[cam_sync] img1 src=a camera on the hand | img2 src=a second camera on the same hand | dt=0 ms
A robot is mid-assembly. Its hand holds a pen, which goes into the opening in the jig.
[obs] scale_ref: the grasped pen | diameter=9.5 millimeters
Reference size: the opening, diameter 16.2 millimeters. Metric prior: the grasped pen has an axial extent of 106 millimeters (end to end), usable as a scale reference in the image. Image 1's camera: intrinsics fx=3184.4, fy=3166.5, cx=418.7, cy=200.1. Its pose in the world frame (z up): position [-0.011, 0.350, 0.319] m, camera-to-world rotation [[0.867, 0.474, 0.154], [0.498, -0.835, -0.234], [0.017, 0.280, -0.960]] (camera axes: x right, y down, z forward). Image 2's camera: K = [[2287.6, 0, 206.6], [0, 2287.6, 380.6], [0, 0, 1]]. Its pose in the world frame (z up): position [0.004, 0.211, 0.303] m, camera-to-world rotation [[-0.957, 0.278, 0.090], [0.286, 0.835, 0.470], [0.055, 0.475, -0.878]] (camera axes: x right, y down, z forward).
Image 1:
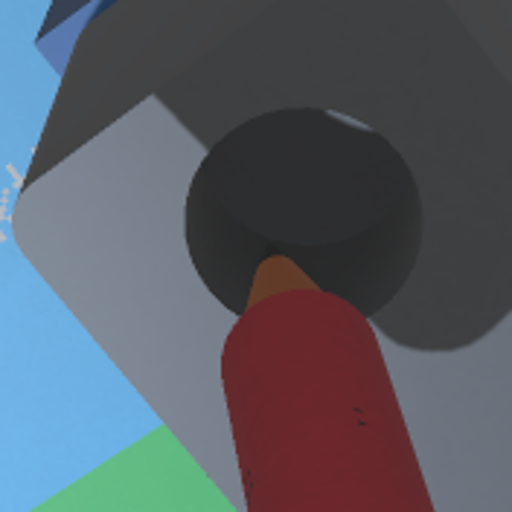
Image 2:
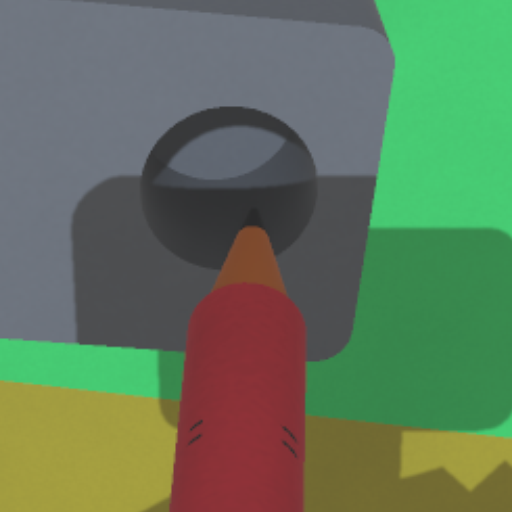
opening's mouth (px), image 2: x=229, y=189
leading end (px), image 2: x=254, y=212
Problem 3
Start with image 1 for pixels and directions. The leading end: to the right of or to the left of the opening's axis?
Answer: left
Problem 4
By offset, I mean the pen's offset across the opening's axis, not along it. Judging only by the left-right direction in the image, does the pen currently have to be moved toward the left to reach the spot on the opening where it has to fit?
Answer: No
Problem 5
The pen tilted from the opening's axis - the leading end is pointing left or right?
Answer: left
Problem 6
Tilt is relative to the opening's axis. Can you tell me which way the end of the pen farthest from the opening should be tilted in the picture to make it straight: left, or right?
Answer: Left
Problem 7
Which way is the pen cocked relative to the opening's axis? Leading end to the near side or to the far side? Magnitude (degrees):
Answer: 1 degree to the near side
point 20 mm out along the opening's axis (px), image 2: x=244, y=286
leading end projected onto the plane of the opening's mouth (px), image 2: x=247, y=177
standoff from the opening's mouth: 7.7 mm
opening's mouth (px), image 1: x=303, y=222
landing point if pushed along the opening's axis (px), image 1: x=273, y=216
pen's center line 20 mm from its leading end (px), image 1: x=299, y=358
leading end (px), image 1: x=270, y=250
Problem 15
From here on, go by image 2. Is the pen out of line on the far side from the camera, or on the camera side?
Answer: On the camera side, 0.9 mm.
